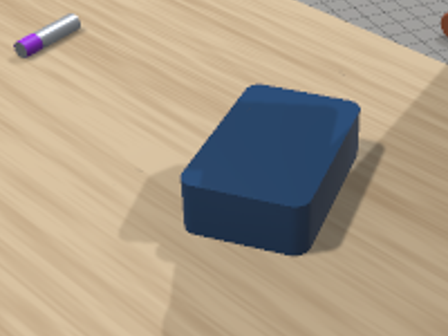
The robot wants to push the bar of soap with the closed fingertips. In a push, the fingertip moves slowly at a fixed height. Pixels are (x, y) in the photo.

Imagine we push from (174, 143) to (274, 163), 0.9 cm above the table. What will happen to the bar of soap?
It slides, and turns clockwise by about 10° (seen from above).
